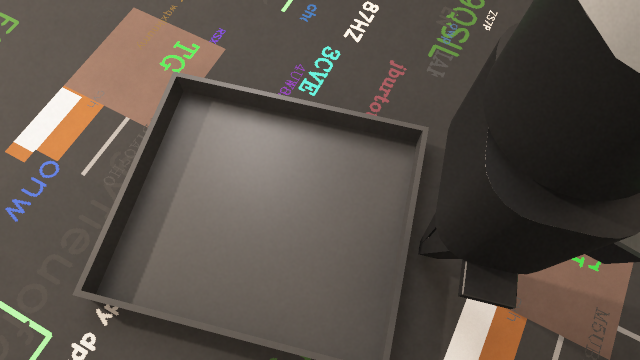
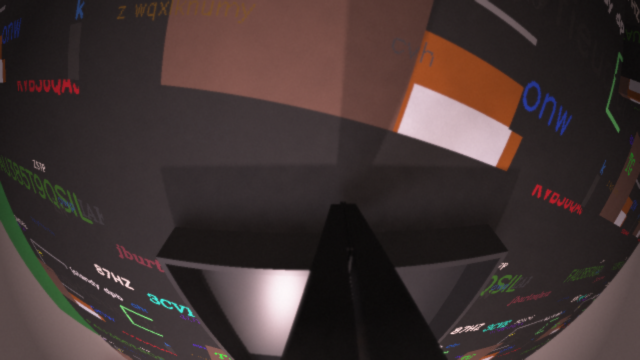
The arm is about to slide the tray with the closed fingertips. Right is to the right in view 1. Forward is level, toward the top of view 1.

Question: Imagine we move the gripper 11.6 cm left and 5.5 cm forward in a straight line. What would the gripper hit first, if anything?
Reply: The tray
